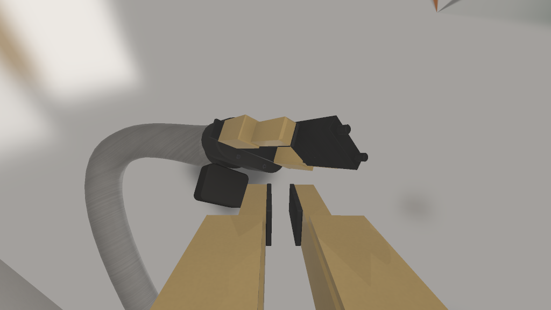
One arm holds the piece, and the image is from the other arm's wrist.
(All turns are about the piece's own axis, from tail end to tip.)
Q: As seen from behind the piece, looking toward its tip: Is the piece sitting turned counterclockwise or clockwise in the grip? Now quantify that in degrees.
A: 21 degrees counterclockwise
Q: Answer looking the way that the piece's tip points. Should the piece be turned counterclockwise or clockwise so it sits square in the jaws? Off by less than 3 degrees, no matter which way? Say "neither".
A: Clockwise
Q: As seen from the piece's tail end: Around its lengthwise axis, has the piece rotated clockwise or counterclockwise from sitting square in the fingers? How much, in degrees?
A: 21 degrees counterclockwise
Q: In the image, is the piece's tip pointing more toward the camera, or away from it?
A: Toward
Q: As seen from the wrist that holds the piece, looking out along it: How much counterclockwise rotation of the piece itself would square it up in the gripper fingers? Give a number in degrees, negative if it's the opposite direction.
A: -21
